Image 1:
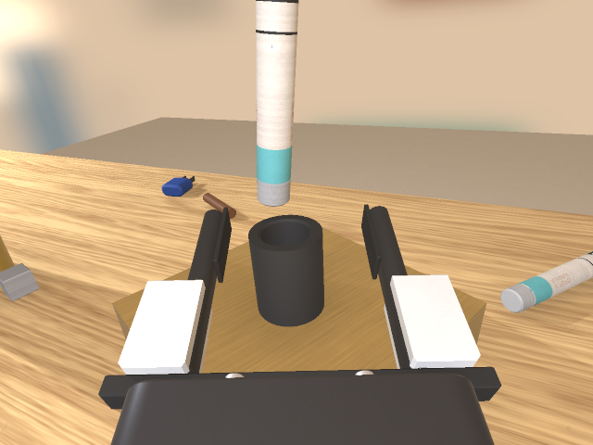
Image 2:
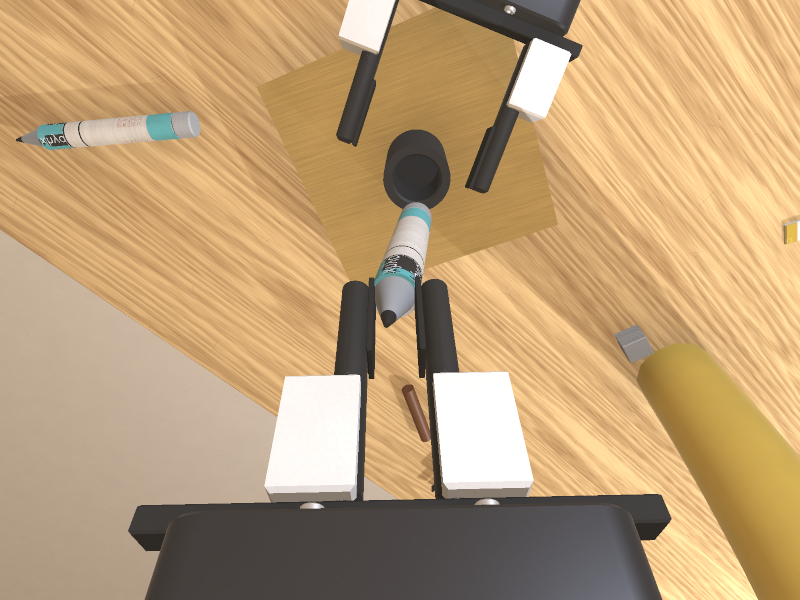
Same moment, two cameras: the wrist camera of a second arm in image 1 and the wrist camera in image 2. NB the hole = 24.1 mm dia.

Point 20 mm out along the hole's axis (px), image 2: [417, 190]
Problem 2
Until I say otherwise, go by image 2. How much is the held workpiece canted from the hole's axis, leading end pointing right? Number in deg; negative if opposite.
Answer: 4
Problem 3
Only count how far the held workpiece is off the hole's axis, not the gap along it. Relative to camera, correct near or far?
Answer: Near
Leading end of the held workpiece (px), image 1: [273, 199]
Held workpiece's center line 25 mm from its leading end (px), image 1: [274, 151]
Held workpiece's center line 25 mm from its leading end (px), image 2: [412, 230]
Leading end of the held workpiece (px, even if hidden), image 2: [416, 217]
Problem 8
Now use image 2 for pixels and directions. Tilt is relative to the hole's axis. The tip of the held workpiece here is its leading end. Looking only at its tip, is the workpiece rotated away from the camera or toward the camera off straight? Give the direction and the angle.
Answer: Away from the camera, 5°
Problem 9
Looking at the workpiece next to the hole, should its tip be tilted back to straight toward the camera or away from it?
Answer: Its tip should be tilted back toward the camera.
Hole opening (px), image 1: [285, 231]
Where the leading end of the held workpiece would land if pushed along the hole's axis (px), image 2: [415, 211]
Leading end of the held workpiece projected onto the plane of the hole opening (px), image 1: [274, 216]
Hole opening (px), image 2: [416, 179]
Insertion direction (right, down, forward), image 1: [0.06, 0.88, 0.46]
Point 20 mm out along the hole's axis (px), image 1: [282, 192]
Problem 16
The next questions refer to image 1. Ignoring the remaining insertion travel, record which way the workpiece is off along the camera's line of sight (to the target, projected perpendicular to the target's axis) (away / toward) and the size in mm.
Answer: Away, 16.7 mm
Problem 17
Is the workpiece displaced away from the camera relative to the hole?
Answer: Yes
